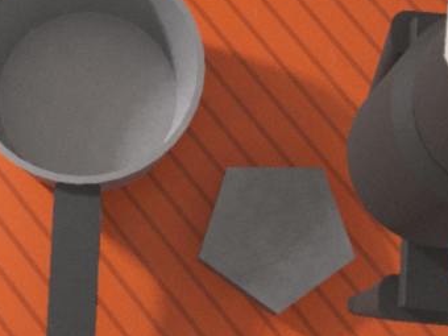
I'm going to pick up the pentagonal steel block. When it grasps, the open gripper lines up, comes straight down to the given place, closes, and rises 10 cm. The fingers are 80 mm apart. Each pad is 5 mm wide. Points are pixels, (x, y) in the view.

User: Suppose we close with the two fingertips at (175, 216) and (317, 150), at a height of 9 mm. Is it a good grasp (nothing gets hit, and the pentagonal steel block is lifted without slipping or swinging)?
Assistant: No.
